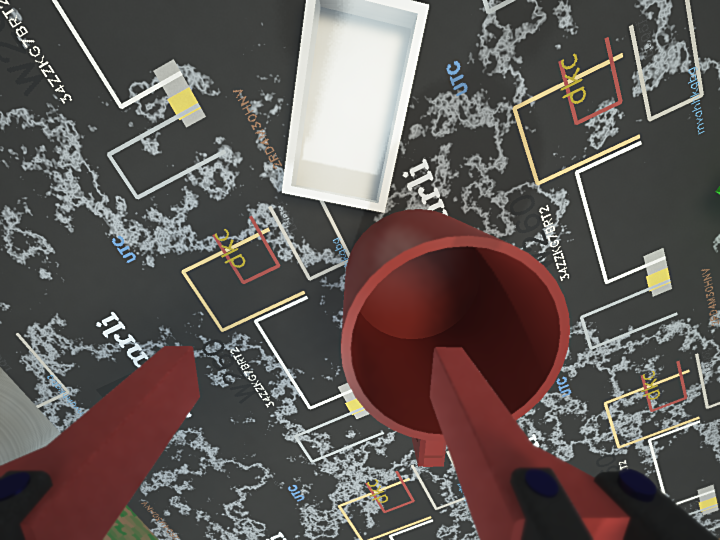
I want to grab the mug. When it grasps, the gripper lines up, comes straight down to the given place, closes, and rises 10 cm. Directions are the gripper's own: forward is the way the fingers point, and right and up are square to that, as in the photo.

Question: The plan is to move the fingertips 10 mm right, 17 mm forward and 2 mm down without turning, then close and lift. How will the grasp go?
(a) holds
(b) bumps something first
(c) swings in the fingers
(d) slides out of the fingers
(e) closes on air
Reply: e

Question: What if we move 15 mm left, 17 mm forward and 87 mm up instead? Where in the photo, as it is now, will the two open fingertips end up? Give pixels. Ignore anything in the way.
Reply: (127, 49) and (386, 57)

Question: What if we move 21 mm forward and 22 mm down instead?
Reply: (229, 390) and (414, 390)
